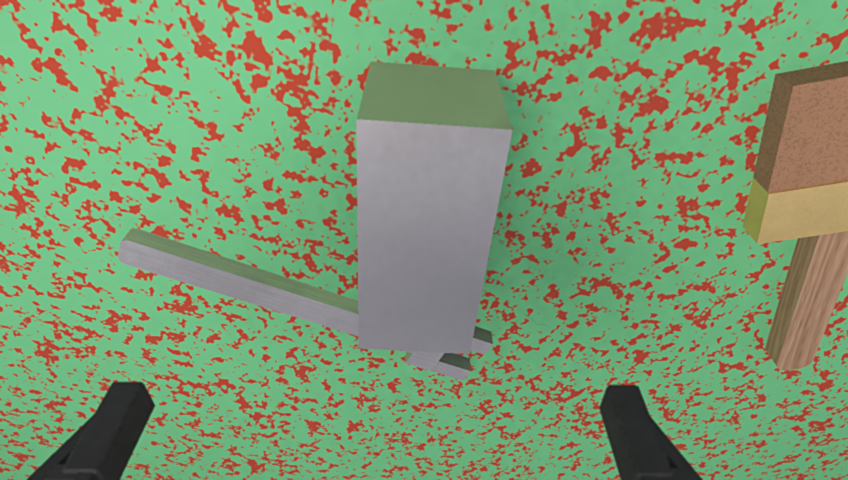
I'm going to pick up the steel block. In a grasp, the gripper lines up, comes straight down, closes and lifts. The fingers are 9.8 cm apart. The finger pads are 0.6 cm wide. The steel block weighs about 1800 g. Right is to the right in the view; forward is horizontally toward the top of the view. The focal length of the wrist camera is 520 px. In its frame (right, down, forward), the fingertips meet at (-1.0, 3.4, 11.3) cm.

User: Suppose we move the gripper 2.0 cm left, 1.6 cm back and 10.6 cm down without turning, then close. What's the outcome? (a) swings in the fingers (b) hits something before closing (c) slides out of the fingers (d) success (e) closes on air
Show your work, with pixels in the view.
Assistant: Open fingertips: (224, 191) and (471, 193)
Their height above the table: 1.5 cm
Way in: a finger hits the steel block at (480, 255).
Answer: b
